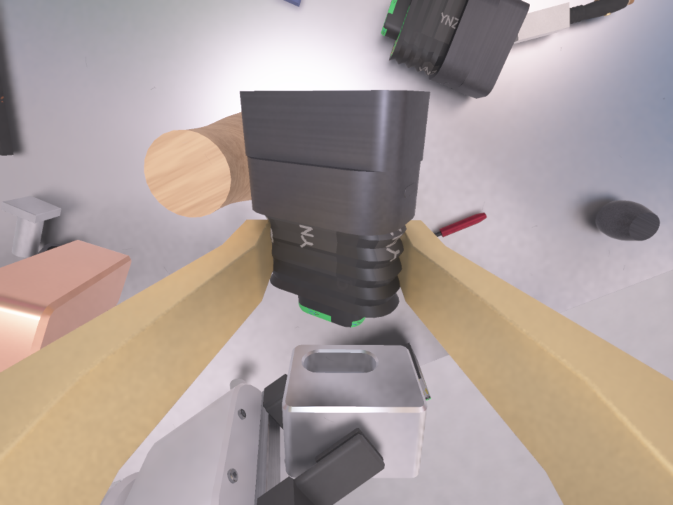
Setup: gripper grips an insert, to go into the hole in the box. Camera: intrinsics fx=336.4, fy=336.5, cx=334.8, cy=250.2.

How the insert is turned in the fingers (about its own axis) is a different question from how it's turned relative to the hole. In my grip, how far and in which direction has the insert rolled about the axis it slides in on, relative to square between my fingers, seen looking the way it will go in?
31° clockwise

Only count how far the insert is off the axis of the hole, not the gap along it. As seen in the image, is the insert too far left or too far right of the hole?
Too far left

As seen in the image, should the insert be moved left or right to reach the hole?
Right

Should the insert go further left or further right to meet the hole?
right

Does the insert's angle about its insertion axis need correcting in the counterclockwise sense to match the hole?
Yes.

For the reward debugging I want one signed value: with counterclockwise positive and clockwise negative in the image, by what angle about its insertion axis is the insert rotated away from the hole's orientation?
-31°

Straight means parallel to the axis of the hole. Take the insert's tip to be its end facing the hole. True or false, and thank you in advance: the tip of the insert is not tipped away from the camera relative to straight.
False

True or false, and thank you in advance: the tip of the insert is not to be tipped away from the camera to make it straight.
True
